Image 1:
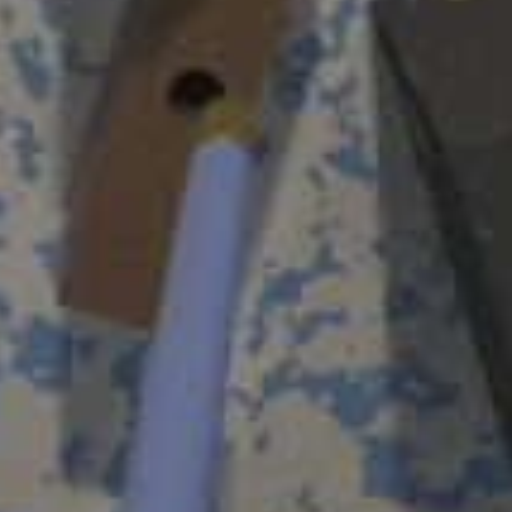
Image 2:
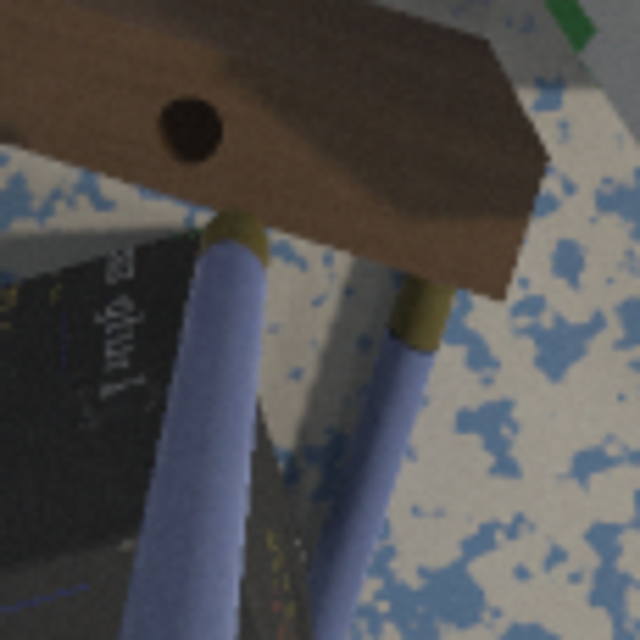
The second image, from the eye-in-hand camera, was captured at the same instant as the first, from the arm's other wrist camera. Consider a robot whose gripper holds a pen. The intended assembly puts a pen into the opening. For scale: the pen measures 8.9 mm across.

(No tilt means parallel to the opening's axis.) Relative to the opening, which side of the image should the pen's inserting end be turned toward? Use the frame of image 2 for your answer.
Left

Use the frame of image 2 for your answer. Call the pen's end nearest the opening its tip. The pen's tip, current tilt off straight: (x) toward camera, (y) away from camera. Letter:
y

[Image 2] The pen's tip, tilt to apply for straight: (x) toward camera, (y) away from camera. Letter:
x

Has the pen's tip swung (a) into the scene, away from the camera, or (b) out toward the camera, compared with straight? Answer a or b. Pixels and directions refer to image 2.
a

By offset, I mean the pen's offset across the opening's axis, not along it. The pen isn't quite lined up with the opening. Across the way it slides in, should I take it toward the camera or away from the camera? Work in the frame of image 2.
toward

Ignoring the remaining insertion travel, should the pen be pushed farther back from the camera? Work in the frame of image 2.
No.

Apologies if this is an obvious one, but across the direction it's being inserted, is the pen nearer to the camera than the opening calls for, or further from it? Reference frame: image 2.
further

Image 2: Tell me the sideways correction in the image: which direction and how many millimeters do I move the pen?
Left, 5.1 mm
